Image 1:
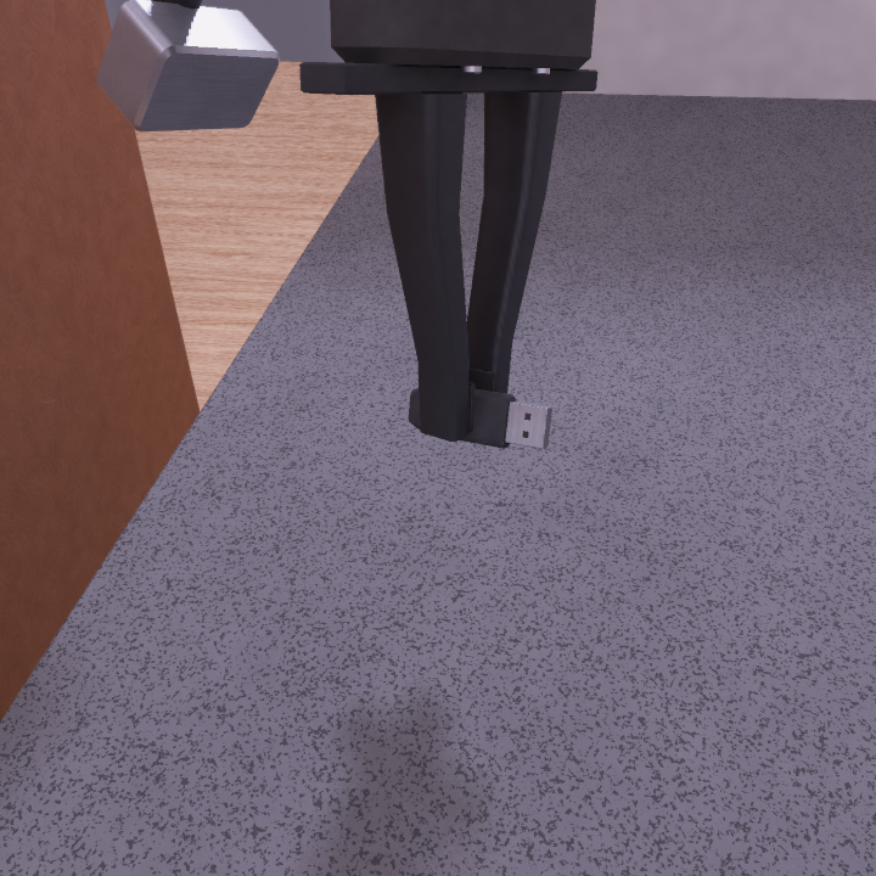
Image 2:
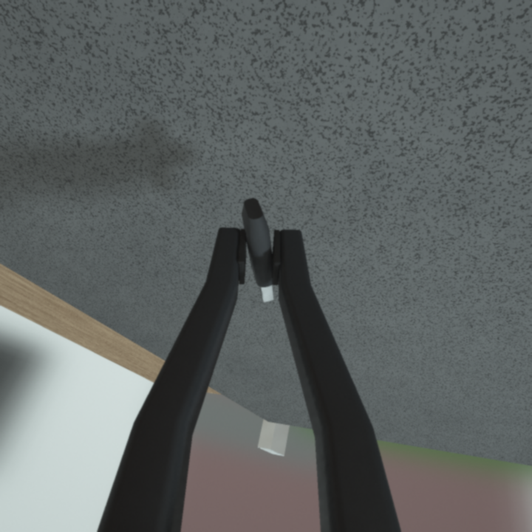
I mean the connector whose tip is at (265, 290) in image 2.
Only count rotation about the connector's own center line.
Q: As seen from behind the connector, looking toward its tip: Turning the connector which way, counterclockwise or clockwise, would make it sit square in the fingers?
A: clockwise
